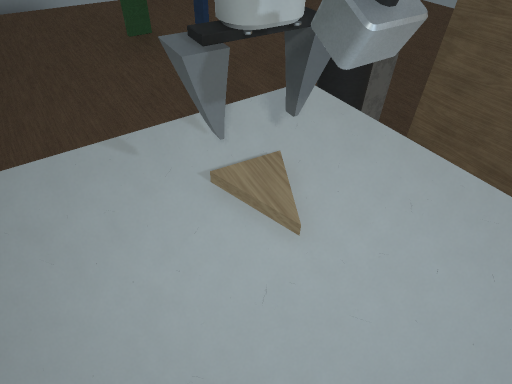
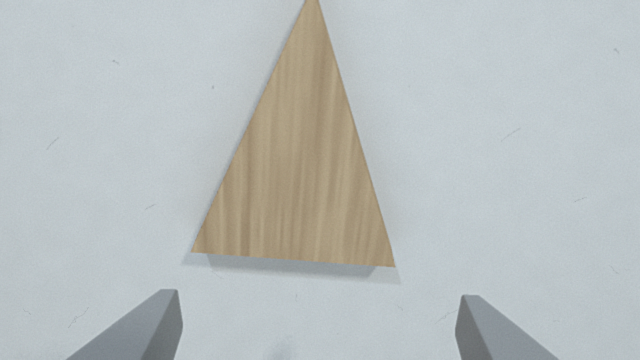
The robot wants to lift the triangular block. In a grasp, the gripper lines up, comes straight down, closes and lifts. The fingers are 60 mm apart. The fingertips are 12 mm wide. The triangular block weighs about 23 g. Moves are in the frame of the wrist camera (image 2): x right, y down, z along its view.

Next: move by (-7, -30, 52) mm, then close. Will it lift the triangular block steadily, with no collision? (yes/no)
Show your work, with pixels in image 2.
Open fingertips: (205, 171) and (390, 175)
Their height above the table: 7 mm
Way in: clear.
The fingers overlap it by 5 mm from their tips.
Width at the pads: 50 mm
Once gripped, the pads press on it about 20° from head-on.
Weight: about 23 g
Center of mass: (299, 176), 2 mm horizontally from the middle of where it's gripped
The pads can hold that.
Answer: yes

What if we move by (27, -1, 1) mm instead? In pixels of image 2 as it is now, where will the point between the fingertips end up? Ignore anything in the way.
(445, 304)

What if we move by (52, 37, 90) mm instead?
(447, 342)

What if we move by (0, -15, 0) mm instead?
(319, 241)

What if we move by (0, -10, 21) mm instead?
(319, 248)

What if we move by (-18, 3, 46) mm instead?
(260, 281)
